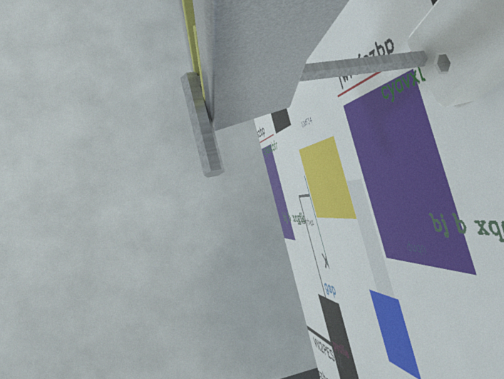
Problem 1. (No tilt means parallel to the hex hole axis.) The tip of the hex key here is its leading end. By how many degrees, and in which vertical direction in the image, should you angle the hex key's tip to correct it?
4° up

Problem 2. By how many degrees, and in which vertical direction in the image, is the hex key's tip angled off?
4° down

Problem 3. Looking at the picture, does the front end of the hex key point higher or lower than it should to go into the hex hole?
lower

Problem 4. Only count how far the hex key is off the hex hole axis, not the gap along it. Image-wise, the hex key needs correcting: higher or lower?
Lower

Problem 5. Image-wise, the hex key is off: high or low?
High

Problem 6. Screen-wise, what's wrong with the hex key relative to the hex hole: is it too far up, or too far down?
It's too far up on the screen.

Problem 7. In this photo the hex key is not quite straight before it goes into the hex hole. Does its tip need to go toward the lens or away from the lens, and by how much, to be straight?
Toward the lens, 5°

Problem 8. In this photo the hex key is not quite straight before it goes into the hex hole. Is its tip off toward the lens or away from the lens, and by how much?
Away from the lens, 5°

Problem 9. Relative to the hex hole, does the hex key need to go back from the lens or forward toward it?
Forward toward the lens, 6.9 mm.

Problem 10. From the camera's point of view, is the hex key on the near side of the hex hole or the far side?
The far side.

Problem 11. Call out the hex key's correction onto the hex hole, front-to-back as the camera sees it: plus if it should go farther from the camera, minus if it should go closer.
-6.9 mm
